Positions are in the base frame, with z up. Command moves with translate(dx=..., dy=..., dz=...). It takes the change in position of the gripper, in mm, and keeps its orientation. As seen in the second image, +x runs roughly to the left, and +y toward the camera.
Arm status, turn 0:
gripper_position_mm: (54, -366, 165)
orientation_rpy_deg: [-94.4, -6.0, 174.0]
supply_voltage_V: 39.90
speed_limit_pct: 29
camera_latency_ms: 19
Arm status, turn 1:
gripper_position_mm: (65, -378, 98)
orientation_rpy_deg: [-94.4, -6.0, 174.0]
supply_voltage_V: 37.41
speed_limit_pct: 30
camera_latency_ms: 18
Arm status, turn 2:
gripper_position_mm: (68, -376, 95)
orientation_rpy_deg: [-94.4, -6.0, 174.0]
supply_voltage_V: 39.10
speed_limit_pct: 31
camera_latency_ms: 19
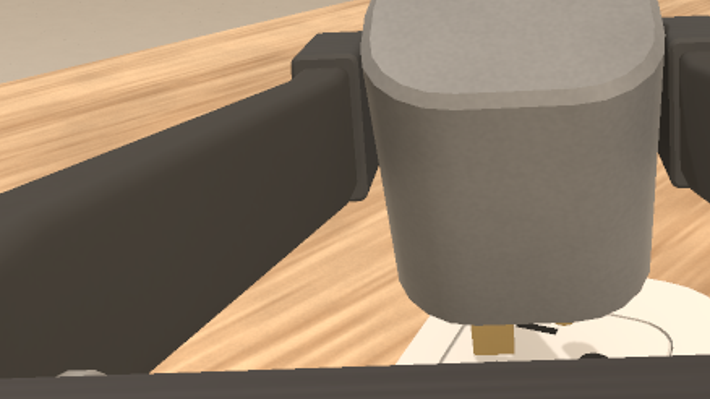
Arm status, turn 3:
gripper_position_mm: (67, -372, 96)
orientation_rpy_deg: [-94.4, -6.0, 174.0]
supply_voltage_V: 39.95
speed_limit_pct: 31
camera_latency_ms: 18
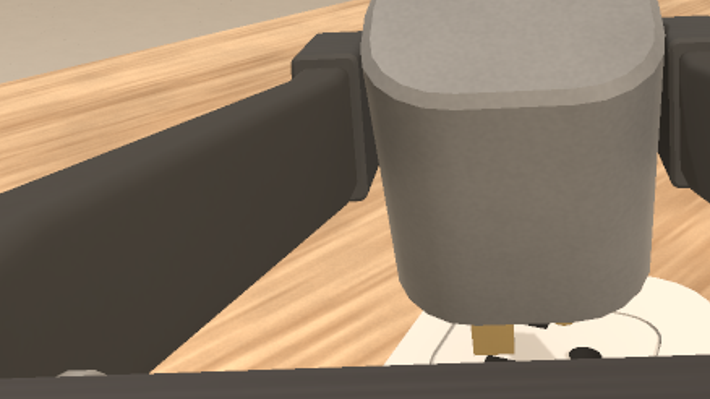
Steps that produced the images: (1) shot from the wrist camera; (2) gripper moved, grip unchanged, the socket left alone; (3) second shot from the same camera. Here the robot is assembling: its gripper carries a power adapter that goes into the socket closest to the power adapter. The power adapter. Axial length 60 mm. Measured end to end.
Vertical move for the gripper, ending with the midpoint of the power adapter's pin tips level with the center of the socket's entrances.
translate(dx=0, dy=0, dz=-5)
